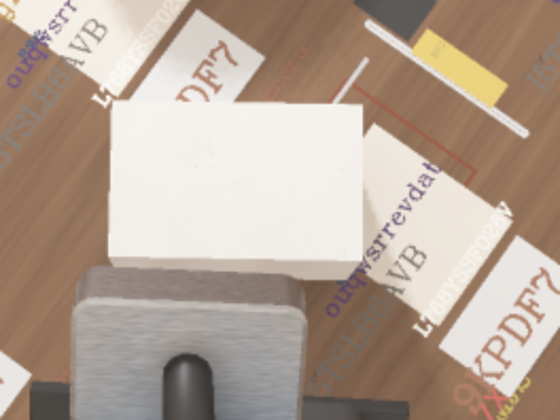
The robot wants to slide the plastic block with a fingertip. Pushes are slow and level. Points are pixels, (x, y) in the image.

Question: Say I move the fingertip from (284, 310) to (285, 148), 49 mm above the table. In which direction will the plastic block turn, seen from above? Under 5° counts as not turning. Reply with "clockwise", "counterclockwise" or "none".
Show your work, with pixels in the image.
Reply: In the image, it goes mostly up.
The center of mass is at (234, 194). Projected to the push's height, it's at (235, 190).
The push's line passes right of the center of mass.
Pushing up, right of the center of mass, turns it counterclockwise.
Answer: counterclockwise
